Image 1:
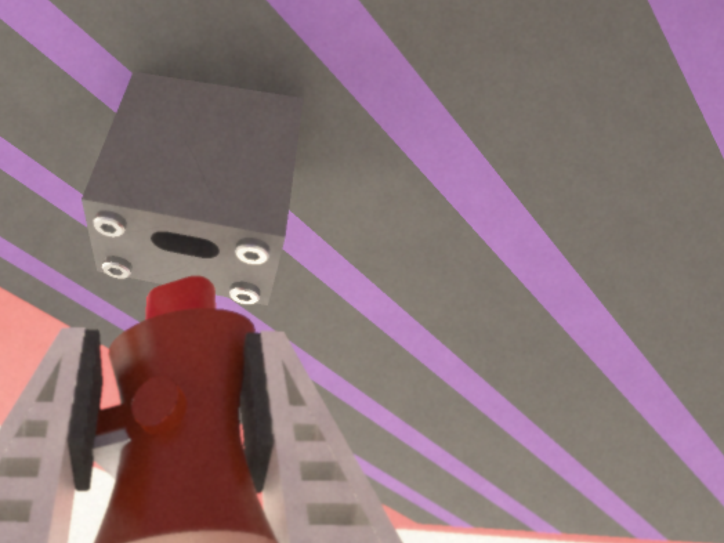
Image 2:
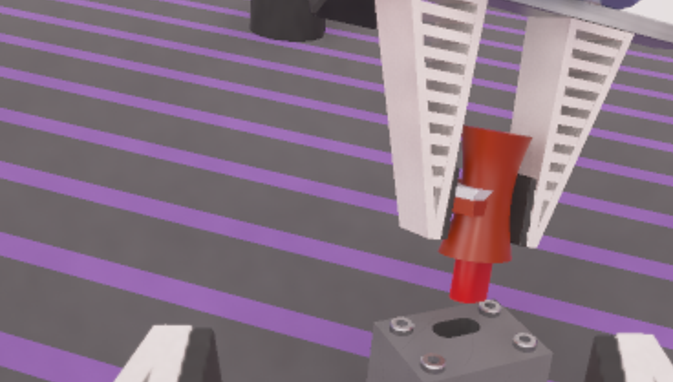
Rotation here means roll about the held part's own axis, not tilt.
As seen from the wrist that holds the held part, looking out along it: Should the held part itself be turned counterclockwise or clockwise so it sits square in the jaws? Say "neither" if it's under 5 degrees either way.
clockwise

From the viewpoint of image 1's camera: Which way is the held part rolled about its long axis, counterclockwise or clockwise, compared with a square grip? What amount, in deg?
counterclockwise, 26 degrees
